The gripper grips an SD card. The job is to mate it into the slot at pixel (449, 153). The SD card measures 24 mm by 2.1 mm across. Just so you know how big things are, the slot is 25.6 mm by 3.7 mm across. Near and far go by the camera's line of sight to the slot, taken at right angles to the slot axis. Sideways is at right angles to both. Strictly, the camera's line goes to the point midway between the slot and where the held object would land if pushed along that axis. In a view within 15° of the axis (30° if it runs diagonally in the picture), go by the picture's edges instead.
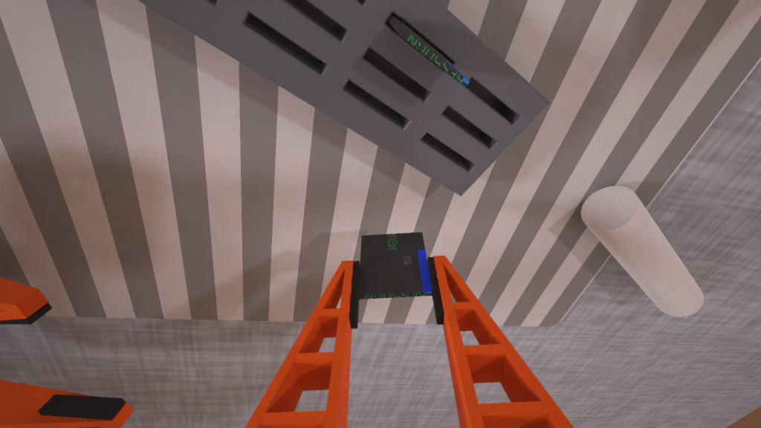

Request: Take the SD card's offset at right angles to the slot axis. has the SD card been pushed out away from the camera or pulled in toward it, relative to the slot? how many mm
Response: pushed out away from the camera, 19 mm
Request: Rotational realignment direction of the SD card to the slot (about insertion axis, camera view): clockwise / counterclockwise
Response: clockwise
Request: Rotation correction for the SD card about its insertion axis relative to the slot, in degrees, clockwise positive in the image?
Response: +39
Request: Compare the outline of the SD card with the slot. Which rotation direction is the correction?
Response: Clockwise
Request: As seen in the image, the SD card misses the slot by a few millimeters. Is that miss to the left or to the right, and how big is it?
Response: To the left, 32 mm
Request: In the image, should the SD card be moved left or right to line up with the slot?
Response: Right
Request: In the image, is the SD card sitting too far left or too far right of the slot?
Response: Left
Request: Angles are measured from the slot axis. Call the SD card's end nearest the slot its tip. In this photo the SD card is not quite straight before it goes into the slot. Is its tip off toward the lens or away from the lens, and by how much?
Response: Away from the lens, 5°
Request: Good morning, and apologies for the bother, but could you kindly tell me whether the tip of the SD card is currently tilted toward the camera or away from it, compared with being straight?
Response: Away
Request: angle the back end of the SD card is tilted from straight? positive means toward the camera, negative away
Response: +5°
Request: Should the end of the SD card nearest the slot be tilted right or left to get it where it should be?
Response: left
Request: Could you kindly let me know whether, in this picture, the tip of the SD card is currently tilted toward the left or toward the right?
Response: The tip is tilted toward the right.
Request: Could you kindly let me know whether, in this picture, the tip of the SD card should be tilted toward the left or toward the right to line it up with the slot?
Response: The tip should be tilted toward the left.
